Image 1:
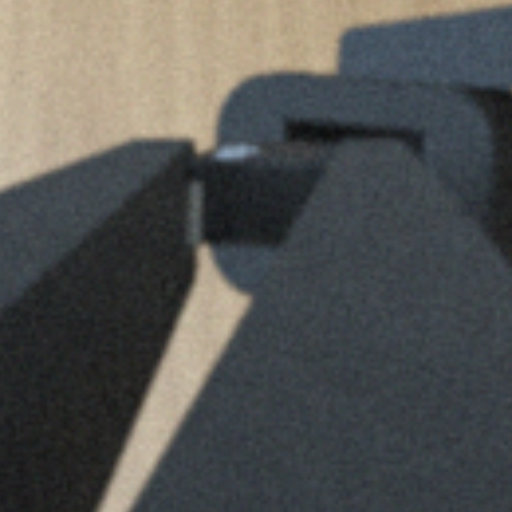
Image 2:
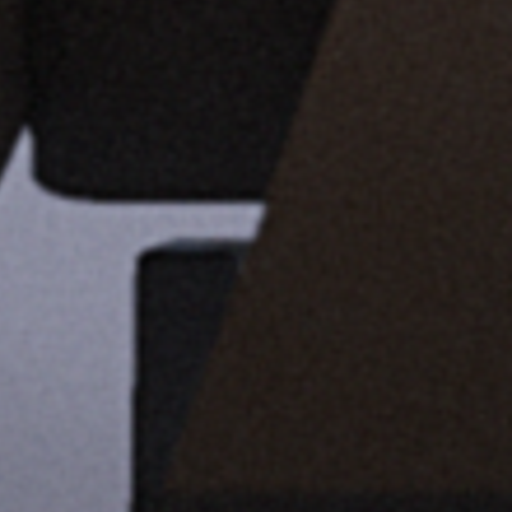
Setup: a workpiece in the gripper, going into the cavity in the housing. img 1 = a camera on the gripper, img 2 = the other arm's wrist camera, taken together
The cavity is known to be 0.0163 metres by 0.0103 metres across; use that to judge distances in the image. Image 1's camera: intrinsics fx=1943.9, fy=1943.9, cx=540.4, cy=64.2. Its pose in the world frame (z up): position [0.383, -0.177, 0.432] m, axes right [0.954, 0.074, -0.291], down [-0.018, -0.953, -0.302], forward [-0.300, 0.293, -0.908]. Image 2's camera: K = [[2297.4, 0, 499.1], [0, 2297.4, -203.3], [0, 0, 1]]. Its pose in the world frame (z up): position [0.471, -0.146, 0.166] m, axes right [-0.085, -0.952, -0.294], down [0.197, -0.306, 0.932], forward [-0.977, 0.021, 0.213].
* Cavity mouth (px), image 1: [353, 173]
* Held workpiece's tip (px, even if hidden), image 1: [294, 180]
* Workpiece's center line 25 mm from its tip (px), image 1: [265, 200]
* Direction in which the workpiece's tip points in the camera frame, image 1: [-0.02, -0.01, 1.00]
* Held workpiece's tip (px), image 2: [201, 243]
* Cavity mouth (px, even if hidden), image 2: [187, 136]
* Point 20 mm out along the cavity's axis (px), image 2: [193, 371]
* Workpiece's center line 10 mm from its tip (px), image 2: [199, 367]
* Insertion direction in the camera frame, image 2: [0.00, -0.99, -0.17]
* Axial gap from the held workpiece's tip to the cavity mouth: 10 mm
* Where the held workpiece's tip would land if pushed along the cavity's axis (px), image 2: [199, 125]
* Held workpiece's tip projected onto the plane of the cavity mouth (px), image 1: [330, 176]
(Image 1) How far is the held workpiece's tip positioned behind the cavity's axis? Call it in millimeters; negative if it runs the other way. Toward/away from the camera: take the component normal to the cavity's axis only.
3
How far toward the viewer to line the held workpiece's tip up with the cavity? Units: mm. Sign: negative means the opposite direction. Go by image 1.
3
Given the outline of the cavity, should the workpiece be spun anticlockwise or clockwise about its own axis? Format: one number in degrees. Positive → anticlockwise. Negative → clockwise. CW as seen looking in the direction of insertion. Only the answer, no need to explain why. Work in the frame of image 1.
-3
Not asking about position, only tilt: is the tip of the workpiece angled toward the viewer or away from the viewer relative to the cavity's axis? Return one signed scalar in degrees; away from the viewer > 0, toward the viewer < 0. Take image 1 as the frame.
16
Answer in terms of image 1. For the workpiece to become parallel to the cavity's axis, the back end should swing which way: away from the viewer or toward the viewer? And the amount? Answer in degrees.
Away, 16°
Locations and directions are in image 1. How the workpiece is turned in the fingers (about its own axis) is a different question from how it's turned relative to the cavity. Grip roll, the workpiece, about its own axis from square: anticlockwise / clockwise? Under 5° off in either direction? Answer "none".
none
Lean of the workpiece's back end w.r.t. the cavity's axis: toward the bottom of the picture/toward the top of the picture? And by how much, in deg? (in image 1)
Down, 3°
